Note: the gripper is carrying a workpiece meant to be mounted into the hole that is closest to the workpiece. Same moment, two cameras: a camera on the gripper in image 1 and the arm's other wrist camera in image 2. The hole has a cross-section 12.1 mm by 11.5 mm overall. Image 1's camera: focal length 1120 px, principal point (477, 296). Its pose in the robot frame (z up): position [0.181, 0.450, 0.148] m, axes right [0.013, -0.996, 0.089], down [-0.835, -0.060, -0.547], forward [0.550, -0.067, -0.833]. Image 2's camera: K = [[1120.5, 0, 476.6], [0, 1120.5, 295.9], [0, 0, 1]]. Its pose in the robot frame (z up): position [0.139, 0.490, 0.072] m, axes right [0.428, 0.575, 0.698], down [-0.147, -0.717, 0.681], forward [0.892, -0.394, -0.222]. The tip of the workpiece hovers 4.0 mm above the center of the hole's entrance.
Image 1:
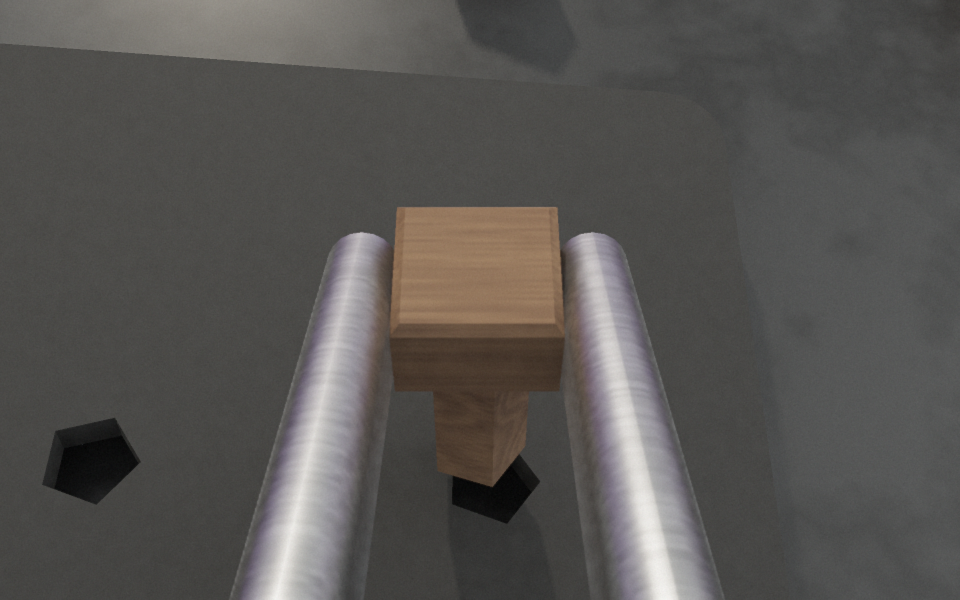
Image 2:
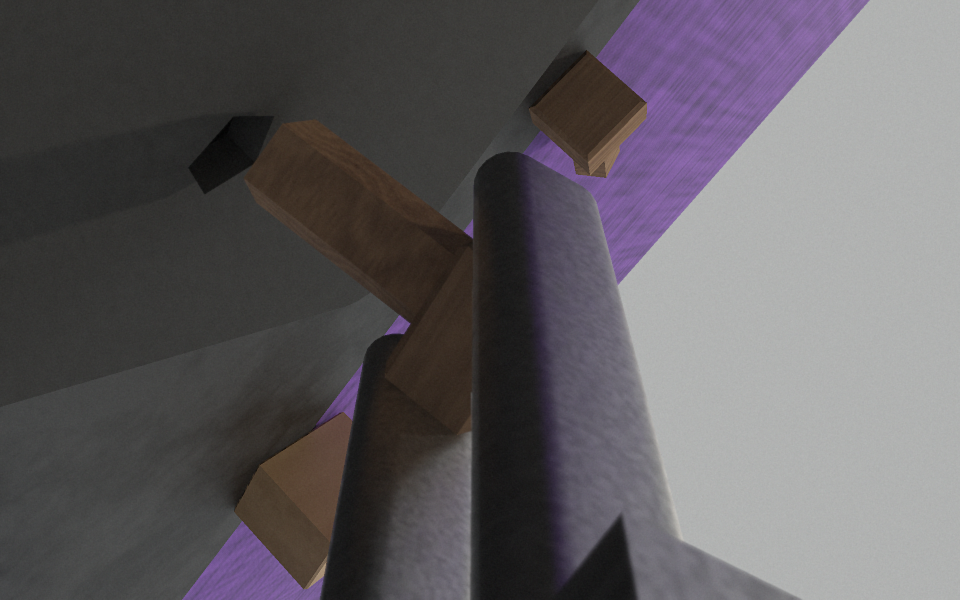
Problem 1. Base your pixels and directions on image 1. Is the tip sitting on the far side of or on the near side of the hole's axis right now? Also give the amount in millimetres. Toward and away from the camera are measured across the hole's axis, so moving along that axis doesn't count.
far side, 2.2 mm

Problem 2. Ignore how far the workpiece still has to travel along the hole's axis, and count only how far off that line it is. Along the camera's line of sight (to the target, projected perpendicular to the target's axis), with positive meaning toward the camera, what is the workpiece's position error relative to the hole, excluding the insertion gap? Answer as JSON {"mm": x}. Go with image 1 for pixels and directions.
{"mm": -2.2}

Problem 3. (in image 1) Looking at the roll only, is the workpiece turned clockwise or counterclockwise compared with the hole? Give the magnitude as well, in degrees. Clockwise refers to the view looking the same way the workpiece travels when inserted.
counterclockwise, 1 deg

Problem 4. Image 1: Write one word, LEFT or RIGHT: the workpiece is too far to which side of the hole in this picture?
LEFT

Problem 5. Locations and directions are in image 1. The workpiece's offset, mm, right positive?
-2.8 mm

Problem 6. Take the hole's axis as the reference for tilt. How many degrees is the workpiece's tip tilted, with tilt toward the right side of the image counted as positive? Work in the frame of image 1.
6°

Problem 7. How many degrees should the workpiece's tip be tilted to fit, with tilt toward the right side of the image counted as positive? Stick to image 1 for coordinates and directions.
-6°

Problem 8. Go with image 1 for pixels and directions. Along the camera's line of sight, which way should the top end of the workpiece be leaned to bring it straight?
Toward the camera

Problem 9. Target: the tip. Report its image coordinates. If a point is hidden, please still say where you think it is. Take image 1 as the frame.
(477, 445)

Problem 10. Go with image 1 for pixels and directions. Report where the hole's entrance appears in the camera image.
(492, 479)

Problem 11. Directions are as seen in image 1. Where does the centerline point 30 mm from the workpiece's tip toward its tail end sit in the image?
(477, 303)

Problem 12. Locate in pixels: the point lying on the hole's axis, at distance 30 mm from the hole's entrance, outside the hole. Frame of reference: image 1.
(519, 365)

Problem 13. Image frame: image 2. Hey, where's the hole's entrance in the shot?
(231, 151)

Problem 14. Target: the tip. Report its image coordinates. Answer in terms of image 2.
(279, 158)

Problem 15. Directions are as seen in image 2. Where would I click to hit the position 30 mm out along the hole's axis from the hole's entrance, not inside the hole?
(414, 335)

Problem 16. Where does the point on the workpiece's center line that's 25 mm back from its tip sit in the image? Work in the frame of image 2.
(451, 290)

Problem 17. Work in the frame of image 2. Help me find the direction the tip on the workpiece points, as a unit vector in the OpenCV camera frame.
[-0.78, -0.60, 0.18]

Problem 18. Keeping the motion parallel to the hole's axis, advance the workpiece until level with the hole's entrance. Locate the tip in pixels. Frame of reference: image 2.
(256, 135)

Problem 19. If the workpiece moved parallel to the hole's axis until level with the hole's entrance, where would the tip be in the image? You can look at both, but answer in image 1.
(474, 459)

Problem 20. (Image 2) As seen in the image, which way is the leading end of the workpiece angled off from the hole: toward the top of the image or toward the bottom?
bottom
